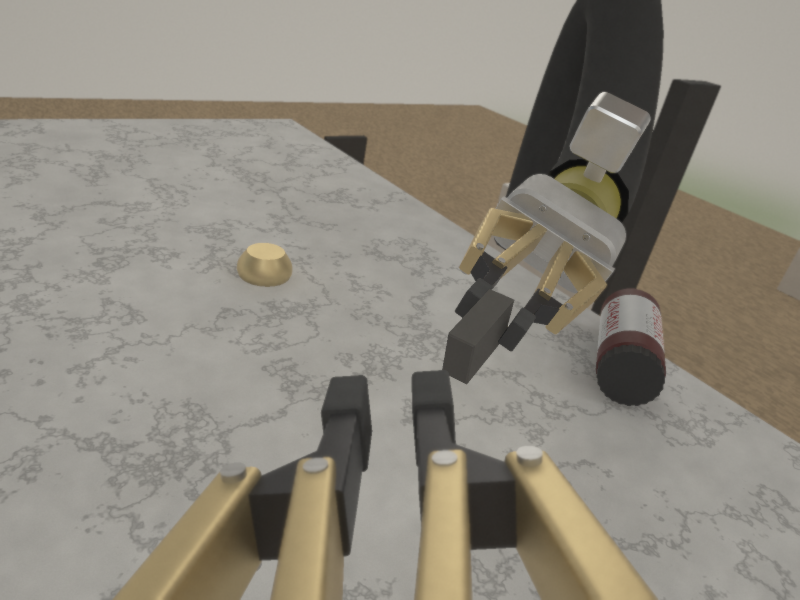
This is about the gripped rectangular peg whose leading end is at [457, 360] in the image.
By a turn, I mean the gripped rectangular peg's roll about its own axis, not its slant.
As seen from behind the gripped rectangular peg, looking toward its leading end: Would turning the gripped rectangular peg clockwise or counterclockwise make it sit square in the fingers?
Counterclockwise
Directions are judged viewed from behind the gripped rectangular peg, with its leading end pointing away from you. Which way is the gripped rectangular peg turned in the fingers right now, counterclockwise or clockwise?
Clockwise
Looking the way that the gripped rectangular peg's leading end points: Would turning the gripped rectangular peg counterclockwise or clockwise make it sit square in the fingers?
Counterclockwise
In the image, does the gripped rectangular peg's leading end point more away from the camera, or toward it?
Toward
